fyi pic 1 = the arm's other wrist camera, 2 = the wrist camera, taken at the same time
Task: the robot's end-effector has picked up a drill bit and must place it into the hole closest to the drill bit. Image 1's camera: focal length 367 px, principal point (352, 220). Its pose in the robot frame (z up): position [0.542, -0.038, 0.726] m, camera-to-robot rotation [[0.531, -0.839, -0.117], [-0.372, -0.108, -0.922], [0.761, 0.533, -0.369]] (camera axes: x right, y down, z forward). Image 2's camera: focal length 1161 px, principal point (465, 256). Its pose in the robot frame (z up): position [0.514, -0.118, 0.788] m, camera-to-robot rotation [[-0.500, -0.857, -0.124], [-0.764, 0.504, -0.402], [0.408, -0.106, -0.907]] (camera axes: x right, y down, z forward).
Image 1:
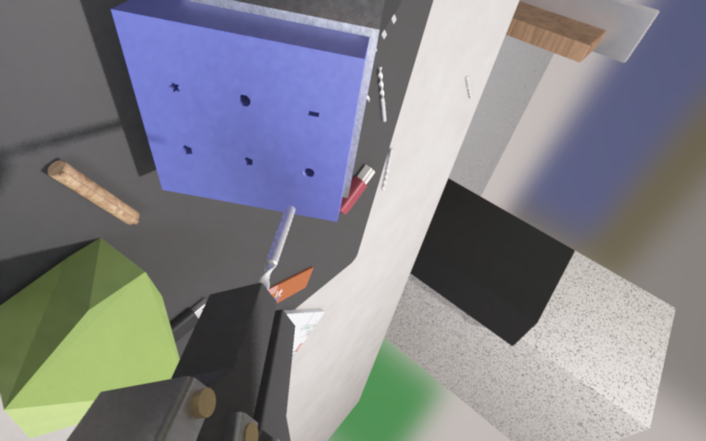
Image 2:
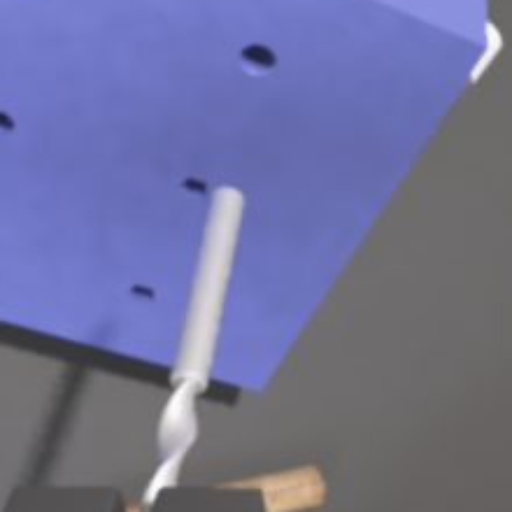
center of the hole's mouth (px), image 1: (308, 172)
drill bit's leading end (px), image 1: (290, 208)
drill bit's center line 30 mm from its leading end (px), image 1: (268, 270)
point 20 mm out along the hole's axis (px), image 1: (298, 204)
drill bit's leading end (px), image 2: (228, 197)
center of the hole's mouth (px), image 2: (257, 60)
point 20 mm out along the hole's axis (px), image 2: (241, 165)
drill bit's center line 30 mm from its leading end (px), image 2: (183, 406)
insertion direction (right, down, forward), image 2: [-0.03, -0.73, 0.68]
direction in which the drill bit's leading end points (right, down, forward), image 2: [0.01, -0.72, 0.69]
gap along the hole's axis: 23 mm
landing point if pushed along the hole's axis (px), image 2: (248, 71)
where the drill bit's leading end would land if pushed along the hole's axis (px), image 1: (303, 171)
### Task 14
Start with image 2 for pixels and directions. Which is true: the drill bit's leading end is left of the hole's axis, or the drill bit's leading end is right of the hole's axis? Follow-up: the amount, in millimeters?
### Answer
left, 1 mm
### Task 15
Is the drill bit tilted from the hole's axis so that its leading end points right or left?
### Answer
right
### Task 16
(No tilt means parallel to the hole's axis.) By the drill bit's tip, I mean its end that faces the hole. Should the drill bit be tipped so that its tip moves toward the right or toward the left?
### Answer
Its tip should move toward the left.
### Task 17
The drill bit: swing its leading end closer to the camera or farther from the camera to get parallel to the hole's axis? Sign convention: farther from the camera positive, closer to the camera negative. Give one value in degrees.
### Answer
-1
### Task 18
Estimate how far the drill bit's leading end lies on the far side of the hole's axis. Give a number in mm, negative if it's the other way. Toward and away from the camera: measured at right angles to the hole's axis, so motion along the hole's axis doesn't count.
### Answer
2
